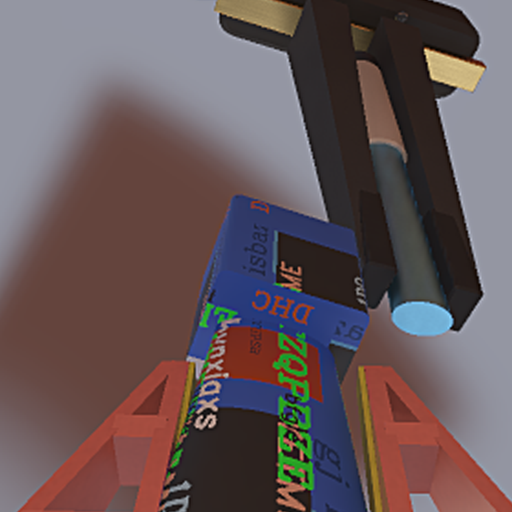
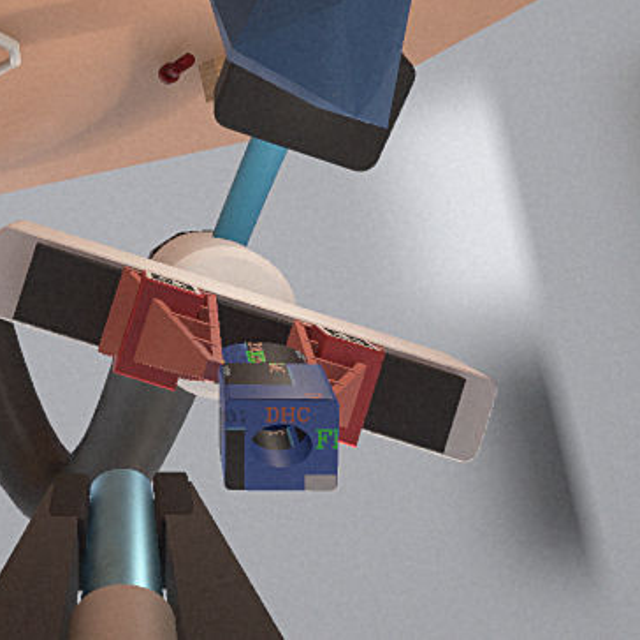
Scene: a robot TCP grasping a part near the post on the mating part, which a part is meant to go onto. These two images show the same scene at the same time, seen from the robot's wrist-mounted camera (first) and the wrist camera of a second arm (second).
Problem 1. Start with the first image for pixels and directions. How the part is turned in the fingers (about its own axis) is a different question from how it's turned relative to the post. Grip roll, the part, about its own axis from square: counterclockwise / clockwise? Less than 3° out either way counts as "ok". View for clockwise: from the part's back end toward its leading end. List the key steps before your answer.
Across its leading end, its midline runs from (217, 237) to (338, 275)
Square in the fingers, that would run from (214, 254) to (341, 258)
So it's rolled about 18° clockwise
=> Clockwise
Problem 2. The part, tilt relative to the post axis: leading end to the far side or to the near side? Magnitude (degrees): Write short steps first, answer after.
Leading end at (278, 256)
30 mm back along its center line: (272, 405)
If it were straight, that would be at (274, 431)
The difference has a component of 22.9 px to the near side
At about 4.99 px/mm, that's 22.9 / 4.99 = 4.6 mm
Its back end leans asin(4.6 / 30) = 9° that way, so its leading end points to the far side
=> 9° to the far side
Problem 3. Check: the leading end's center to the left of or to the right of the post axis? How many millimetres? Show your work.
Leading end at (278, 256), post at (422, 319)
Gap along the axis ≈ 2.1 mm
Pushed straight on, it lands at (278, 247)
Its miss has a component of 133.6 px left
Scale that way ≈ 5.22 px/mm
Offset = 133.6 / 5.22 = 25.6 mm
=> 25.6 mm left
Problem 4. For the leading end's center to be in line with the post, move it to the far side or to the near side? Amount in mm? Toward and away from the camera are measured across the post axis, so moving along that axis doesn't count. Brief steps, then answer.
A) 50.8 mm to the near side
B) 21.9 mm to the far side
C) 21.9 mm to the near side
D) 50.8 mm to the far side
The first image: leading end at (278, 256), post at (422, 319)
The second image: leading end at (281, 445), post at (121, 491)
Let g be the gap along the axis, d the offset away from the first image's camera, and s the offset to the right in the first image
s ≈ -25.6 mm
In the first image it looks -13.7 mm out along the axis: 0.79 g + 0.61 d + 0.08 s = -13.7
In the second image it looks 8.1 mm out along the axis: 0.34 g - 0.84 d + 0.43 s = 8.1
Solving: g = 2.1 mm, d = -21.9 mm
=> B
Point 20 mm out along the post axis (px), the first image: (448, 426)
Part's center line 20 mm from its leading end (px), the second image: (270, 405)
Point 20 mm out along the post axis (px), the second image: (121, 458)
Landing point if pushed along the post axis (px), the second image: (283, 448)
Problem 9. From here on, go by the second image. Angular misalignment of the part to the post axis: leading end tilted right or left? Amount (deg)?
5° left
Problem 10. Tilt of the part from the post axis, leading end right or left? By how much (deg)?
5° left
